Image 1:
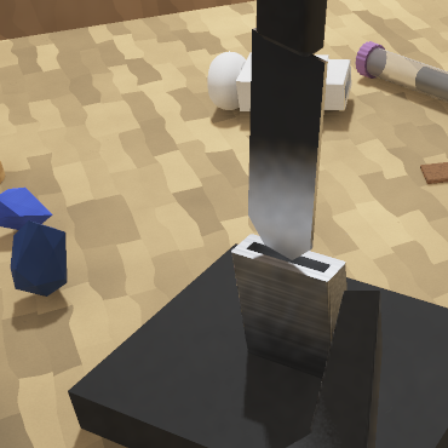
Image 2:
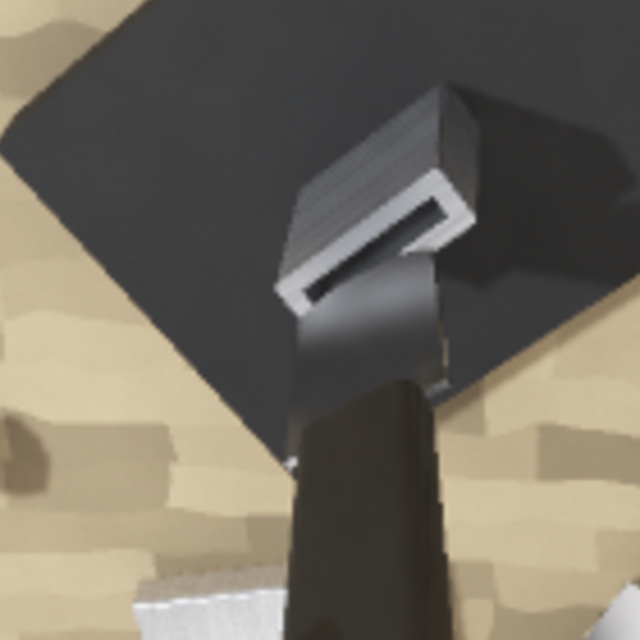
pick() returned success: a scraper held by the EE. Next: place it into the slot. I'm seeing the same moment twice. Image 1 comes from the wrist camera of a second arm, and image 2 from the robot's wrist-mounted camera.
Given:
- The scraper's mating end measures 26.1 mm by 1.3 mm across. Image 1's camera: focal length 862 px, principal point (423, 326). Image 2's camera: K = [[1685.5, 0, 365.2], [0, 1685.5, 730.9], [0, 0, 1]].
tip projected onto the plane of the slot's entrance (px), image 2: (366, 268)
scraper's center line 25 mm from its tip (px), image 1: (282, 185)
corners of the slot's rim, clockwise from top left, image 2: (301, 291), (432, 195), (449, 216), (317, 310)
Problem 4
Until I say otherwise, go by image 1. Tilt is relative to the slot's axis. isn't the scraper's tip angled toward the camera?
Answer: no
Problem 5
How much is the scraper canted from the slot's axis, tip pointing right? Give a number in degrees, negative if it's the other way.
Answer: -8
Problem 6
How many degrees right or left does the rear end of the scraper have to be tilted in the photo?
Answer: 8° left.
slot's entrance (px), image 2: (373, 254)
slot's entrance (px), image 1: (288, 256)
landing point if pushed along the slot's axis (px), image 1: (279, 256)
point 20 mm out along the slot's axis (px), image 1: (282, 203)
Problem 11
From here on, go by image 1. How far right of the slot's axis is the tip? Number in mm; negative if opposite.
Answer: -2.8
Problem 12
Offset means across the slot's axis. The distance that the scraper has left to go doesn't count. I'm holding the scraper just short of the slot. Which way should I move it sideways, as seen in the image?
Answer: Right.
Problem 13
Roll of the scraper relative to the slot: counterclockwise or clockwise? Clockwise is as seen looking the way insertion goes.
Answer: clockwise
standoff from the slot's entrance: 1.9 mm
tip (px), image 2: (366, 272)
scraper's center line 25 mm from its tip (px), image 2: (366, 320)
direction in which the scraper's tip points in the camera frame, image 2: [0.00, -0.54, 0.84]
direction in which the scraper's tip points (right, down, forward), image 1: [-0.15, 0.75, 0.64]
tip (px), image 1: (278, 252)
